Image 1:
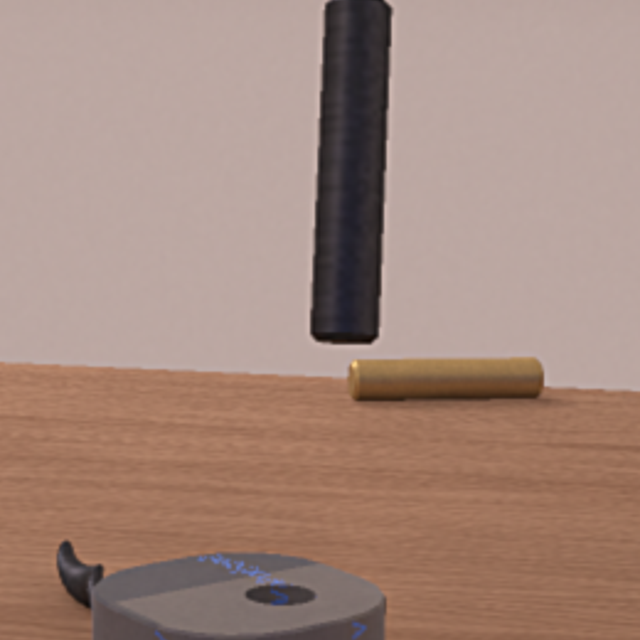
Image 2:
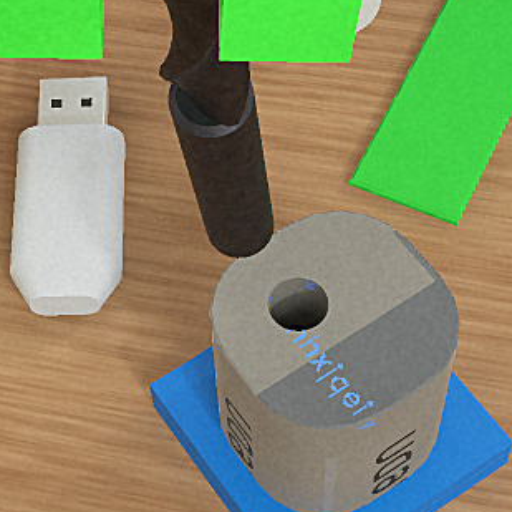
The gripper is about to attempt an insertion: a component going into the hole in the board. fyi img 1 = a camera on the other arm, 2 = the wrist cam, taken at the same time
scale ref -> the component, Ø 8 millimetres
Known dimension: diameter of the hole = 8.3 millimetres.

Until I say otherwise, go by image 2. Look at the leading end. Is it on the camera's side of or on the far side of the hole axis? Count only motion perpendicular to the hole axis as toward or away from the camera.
Camera's side

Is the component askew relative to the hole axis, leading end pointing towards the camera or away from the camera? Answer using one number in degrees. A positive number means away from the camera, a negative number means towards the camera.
14

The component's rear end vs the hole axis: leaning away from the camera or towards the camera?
Towards

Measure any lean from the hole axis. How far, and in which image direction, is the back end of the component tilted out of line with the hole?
3° to the left

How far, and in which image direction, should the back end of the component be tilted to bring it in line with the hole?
3° to the right
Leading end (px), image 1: (344, 342)
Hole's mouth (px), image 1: (280, 594)
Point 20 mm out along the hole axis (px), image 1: (283, 421)
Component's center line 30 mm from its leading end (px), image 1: (354, 88)
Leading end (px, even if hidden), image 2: (240, 227)
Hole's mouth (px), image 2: (298, 304)
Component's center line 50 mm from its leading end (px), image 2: (200, 52)
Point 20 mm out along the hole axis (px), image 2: (299, 227)
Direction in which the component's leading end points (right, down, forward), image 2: [0.12, 0.28, 0.95]
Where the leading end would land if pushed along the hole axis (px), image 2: (245, 336)
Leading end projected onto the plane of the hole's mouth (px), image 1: (339, 582)

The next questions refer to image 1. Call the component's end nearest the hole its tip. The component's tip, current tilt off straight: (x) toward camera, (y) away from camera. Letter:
x
